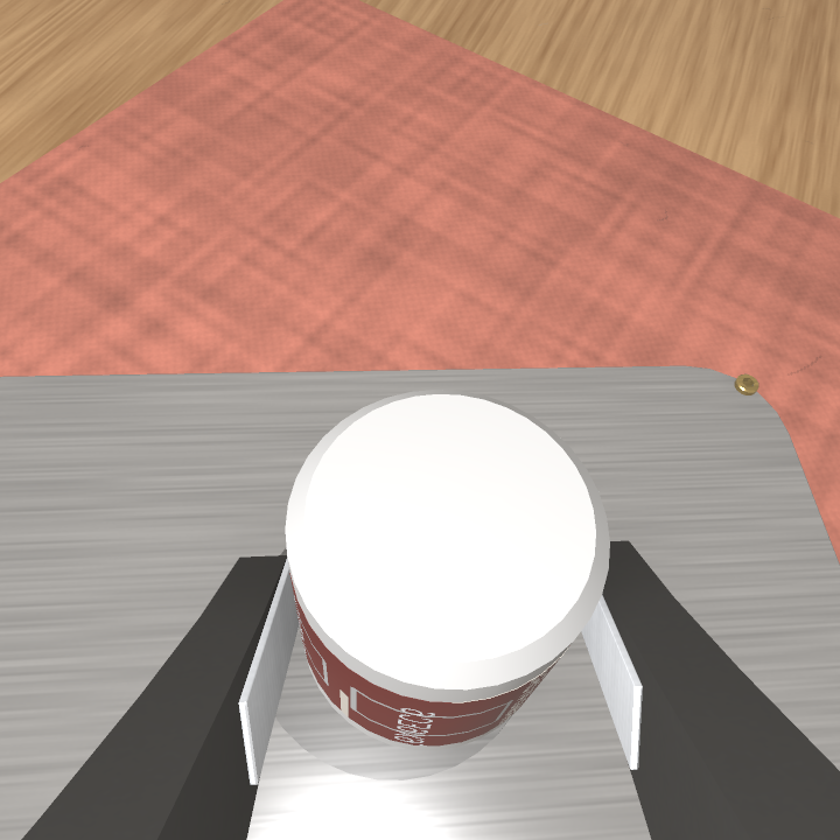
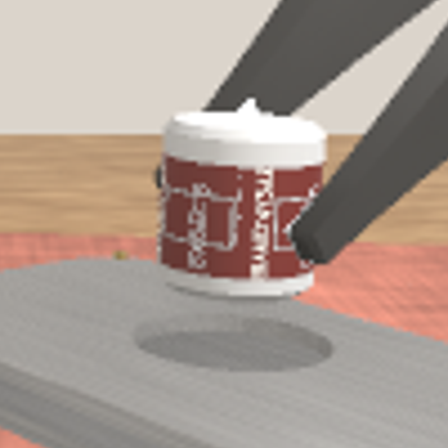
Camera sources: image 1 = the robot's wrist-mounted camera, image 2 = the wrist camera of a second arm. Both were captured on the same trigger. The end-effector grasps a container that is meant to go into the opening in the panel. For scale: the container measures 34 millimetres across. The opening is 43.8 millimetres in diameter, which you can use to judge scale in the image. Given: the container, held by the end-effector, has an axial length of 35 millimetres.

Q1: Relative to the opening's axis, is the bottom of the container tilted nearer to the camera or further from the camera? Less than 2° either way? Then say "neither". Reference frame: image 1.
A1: neither

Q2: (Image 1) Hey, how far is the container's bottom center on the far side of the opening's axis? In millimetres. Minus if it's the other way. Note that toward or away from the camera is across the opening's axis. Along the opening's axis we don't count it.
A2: -2.4

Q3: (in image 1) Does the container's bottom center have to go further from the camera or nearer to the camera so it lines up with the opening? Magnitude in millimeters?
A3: Further, 2.4 mm

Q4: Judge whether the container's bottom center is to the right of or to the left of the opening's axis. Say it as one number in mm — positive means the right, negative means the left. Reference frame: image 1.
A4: 4.2

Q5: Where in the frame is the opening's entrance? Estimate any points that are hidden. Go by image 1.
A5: x=394, y=626

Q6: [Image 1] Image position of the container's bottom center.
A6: x=424, y=624

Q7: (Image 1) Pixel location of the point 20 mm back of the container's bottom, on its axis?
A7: x=437, y=571

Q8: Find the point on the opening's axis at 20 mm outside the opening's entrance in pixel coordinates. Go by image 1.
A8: x=401, y=579

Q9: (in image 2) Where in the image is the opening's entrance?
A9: x=231, y=340

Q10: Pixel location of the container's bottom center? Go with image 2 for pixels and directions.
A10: x=233, y=284

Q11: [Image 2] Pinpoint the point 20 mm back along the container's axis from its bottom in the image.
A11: x=239, y=193

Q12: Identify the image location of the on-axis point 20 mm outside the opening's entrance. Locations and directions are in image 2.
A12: x=237, y=249

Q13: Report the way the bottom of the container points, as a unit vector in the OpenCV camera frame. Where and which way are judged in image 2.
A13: [-0.04, 0.97, 0.23]

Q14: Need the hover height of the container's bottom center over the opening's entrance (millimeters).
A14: 11.2 mm

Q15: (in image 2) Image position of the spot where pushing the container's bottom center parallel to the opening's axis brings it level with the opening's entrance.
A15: x=230, y=334

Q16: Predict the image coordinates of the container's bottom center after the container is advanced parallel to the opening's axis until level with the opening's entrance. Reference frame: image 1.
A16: x=418, y=647

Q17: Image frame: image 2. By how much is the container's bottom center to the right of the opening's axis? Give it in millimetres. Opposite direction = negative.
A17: -0.4
